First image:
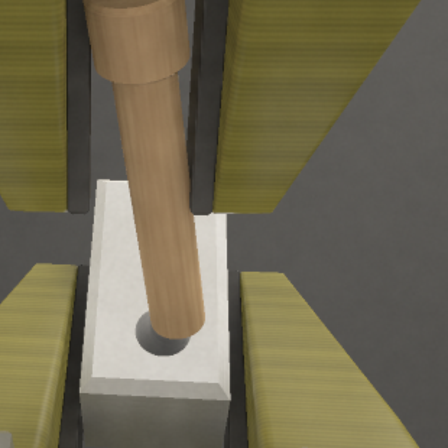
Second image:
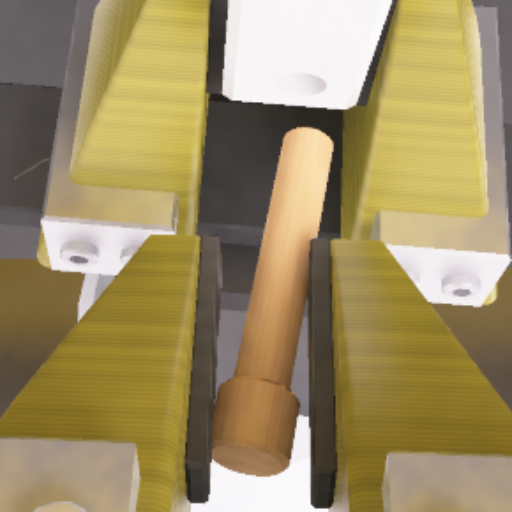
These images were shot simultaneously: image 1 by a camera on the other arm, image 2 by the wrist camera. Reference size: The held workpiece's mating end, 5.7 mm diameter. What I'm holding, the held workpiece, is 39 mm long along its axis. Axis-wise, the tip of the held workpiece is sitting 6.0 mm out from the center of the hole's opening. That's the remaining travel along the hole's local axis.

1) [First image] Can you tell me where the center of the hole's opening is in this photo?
(163, 331)

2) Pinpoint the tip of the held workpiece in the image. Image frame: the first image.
(178, 321)

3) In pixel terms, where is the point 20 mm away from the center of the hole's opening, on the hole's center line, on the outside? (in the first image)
(167, 227)

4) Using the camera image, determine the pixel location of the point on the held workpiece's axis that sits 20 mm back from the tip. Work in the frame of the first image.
(157, 170)

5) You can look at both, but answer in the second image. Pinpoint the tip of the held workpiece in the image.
(308, 140)

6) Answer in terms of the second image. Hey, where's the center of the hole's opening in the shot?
(300, 84)

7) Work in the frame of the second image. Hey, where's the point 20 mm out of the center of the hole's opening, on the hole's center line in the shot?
(290, 251)

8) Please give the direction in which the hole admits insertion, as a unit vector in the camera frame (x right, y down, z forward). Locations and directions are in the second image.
[0.08, -0.92, 0.37]

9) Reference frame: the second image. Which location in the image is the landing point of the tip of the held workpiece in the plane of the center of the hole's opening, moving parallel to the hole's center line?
(311, 93)

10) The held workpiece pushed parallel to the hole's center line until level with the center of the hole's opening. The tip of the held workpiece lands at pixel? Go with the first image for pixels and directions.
(176, 348)

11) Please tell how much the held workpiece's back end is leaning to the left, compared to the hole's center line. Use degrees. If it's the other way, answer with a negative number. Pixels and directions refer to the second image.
6

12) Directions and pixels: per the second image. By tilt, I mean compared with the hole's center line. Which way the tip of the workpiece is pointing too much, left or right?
It points too much to the right.

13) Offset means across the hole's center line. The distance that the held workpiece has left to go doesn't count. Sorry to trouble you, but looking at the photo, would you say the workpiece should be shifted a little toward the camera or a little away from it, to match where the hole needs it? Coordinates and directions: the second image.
toward

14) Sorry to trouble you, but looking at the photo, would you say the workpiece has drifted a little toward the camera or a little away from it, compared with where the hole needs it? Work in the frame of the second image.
away

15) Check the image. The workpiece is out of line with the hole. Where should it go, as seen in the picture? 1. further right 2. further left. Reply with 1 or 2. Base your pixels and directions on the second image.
2

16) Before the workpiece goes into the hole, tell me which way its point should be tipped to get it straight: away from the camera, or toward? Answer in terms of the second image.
Toward

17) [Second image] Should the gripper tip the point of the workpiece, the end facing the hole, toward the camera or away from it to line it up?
Toward the camera
